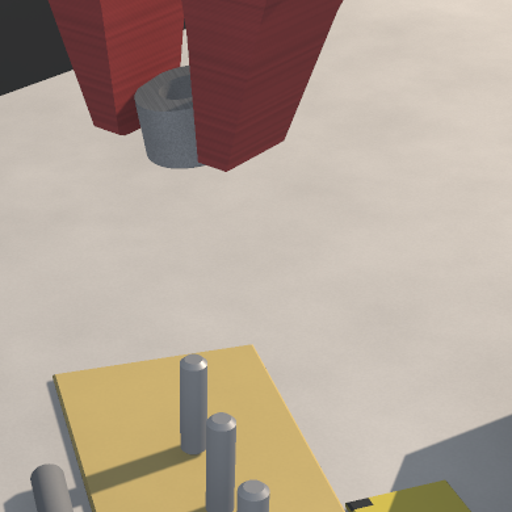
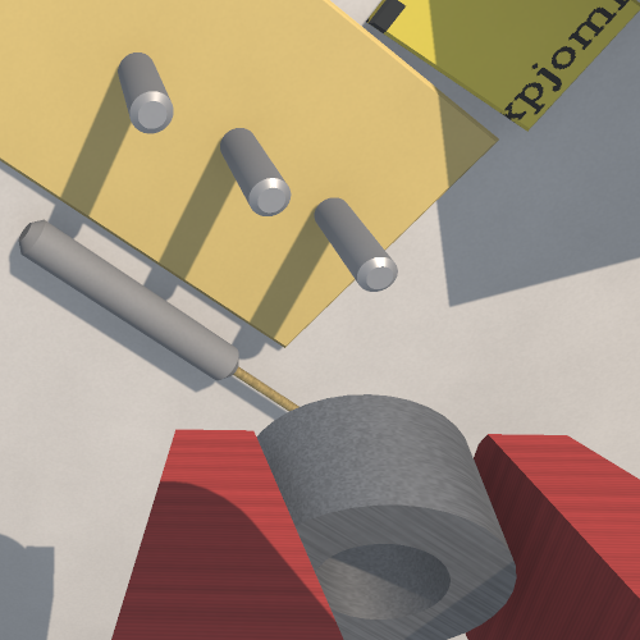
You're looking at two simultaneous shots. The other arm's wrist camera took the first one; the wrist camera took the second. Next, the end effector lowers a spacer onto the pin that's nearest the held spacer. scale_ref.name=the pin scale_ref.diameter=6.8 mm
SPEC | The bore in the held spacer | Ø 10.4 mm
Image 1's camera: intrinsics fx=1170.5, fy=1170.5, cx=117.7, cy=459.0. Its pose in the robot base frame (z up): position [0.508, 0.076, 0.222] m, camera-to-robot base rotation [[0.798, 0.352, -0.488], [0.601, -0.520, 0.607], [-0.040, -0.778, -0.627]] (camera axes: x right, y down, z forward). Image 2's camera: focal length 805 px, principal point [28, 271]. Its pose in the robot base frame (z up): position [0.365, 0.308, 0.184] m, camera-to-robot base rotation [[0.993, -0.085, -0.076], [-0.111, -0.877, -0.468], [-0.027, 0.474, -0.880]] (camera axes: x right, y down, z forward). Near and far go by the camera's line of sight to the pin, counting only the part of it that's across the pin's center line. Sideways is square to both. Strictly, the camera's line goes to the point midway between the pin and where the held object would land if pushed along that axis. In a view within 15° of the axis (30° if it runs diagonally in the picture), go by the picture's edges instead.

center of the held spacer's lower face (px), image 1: [196, 144]
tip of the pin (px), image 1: [221, 418]
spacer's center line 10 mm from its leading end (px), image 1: [187, 95]
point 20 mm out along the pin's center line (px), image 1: [222, 343]
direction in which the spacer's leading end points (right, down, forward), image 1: [0.22, 0.74, 0.63]
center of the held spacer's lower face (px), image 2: [353, 468]
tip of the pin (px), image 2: [271, 200]
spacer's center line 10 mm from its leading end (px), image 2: [375, 564]
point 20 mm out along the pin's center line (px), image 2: [305, 257]
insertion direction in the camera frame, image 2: [0.03, -0.47, 0.88]
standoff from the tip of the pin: 62.7 mm
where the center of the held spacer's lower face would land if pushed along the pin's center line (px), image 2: [225, 200]
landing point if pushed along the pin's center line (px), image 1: [196, 405]

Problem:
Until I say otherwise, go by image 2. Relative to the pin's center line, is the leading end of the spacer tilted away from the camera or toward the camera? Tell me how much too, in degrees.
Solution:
toward, 3.5°

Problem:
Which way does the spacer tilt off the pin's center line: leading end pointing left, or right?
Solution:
right
